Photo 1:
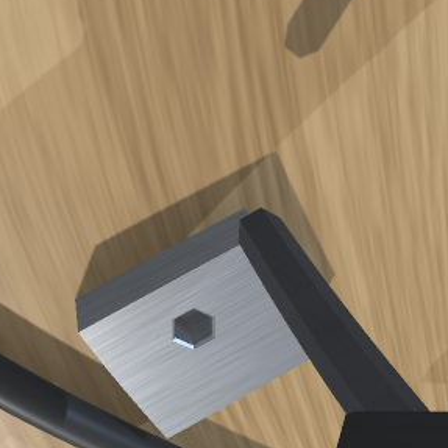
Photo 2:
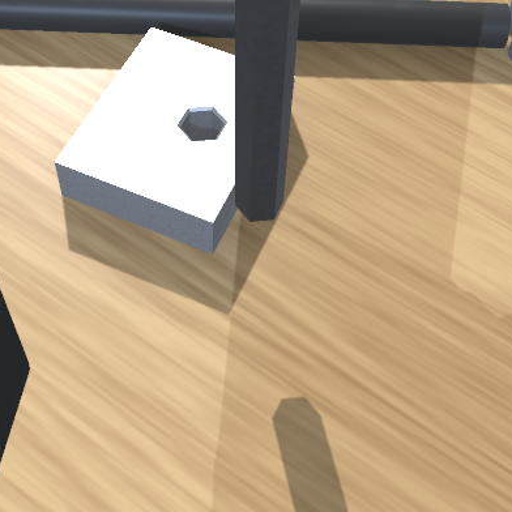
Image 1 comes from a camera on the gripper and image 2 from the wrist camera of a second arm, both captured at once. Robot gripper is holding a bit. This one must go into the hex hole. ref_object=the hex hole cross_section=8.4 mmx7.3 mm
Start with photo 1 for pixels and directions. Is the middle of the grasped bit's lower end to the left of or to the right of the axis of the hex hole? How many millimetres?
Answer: right, 17.1 mm

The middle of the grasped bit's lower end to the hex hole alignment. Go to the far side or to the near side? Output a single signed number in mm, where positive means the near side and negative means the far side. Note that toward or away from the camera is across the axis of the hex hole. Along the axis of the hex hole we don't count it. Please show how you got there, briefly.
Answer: Photo 1: tip at (258, 228), hex hole at (194, 329)
Photo 2: tip at (259, 204), hex hole at (202, 123)
Let g be the gap along the axis, d the offset away from photo 1's camera, and s the offset to the right in photo 1
s ≈ 17.1 mm
In photo 1 it looks -12.2 mm out along the axis: 0.61 g + 0.79 d - 0.08 s = -12.2
In photo 2 it looks 9.1 mm across the axis (right is positive): -0.83 d - 0.56 s = 9.1
Solving: g = 11.4 mm, d = -22.5 mm
Final answer: -22.5

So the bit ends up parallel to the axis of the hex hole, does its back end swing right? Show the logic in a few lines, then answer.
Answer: Tip at (258, 228)
30 mm back along its center line: (330, 335)
If it were straight, that would be at (319, 341)
The difference has a component of 12.2 px right
At about 7.67 px/mm, that's 12.2 / 7.67 = 1.6 mm
Its back end leans asin(1.6 / 30) = 3° that way, so its tip points left
Final answer: no
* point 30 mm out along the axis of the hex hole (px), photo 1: (234, 441)
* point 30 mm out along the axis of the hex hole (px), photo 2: (201, 3)
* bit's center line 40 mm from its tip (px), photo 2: (266, 32)
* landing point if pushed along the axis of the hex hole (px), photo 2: (256, 243)
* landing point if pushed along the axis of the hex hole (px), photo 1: (242, 195)
